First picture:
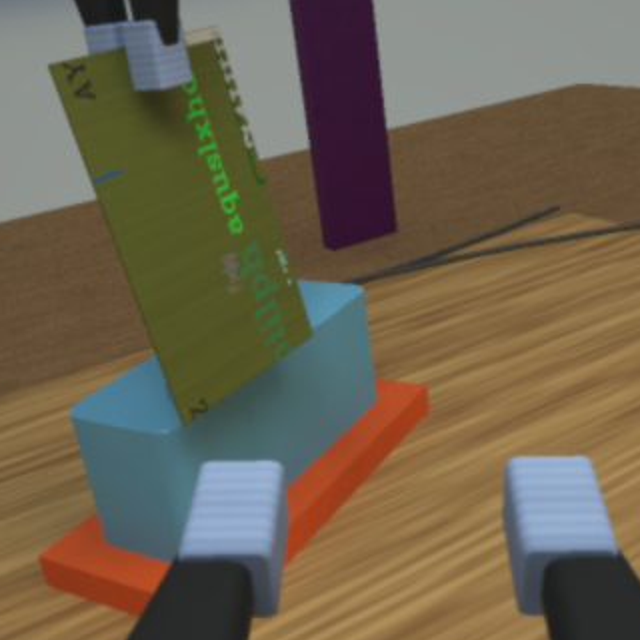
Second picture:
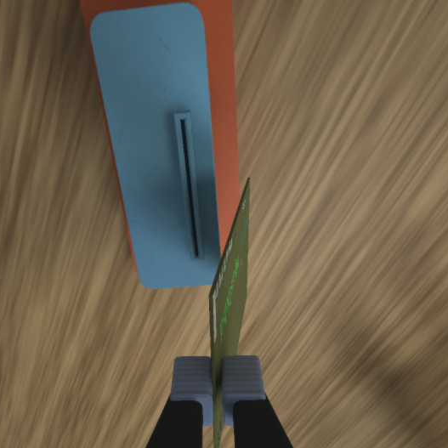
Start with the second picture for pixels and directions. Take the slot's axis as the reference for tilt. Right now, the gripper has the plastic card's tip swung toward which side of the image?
Right

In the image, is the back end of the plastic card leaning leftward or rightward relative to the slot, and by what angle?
Leftward, 10°

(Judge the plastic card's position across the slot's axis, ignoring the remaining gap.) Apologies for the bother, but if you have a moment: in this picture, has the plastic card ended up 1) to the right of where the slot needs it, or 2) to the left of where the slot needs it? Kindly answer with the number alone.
1

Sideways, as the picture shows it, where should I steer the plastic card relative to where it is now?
Further left

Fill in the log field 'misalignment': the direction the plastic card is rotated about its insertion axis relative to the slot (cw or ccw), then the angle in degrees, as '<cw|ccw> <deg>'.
cw 3

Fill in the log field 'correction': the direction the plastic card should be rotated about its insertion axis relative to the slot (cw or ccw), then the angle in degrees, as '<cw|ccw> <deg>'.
ccw 3

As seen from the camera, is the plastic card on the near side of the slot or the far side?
far
